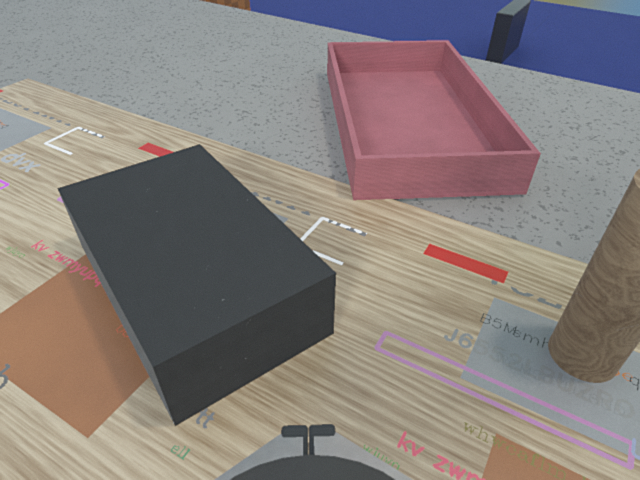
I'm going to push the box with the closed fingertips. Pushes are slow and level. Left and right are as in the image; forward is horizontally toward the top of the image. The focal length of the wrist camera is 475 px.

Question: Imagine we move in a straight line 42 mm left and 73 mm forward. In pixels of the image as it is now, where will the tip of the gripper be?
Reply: (218, 281)

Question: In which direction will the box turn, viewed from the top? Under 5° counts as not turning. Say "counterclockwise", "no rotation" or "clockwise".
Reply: no rotation
